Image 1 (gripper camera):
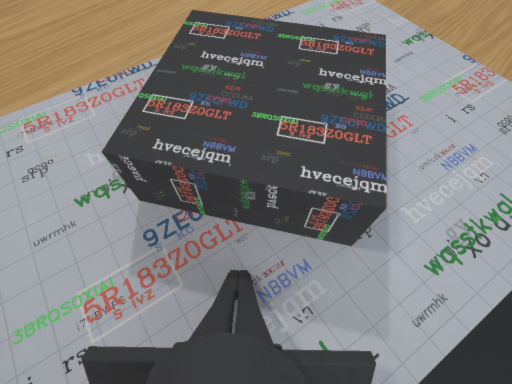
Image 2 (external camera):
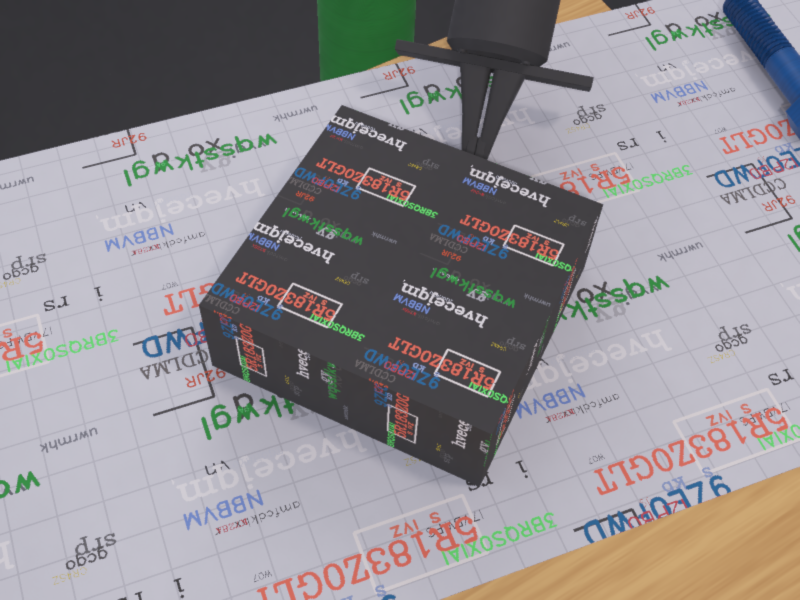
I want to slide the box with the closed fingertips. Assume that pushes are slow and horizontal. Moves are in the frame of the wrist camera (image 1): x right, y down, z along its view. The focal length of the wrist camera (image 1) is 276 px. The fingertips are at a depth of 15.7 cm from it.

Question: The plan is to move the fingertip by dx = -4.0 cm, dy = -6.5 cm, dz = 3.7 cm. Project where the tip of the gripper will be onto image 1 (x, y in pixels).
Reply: (185, 165)

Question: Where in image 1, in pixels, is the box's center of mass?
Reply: (264, 116)

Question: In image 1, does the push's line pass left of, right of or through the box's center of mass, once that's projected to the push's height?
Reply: Left of it

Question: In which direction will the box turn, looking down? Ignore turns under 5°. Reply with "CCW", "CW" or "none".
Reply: CW
